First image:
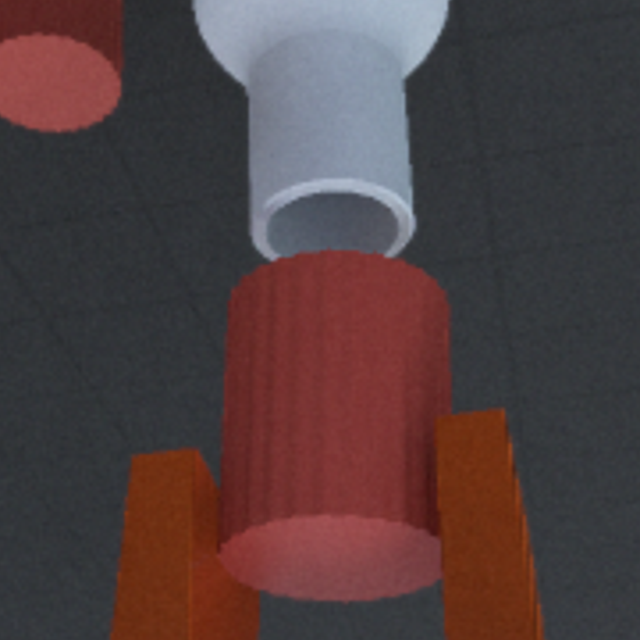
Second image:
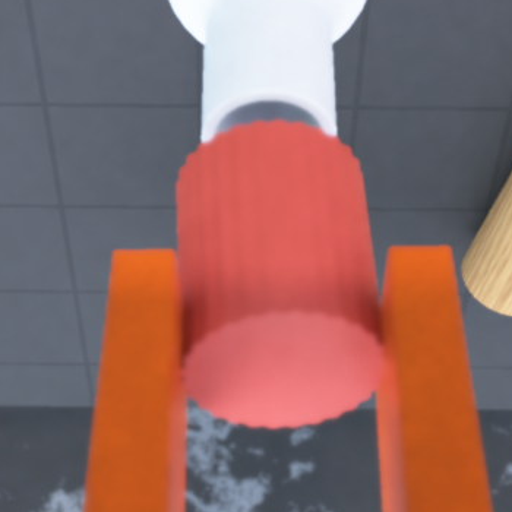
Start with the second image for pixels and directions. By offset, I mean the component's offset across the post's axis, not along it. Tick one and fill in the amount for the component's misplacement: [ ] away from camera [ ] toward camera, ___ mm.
Toward camera, 1.0 mm

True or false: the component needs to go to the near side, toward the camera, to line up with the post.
False

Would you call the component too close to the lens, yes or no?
Yes

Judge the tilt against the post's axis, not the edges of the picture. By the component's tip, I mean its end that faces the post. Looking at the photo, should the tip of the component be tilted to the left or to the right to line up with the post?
To the right.

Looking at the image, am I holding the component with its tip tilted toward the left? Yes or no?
Yes

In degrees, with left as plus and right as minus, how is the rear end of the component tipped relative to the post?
-3°
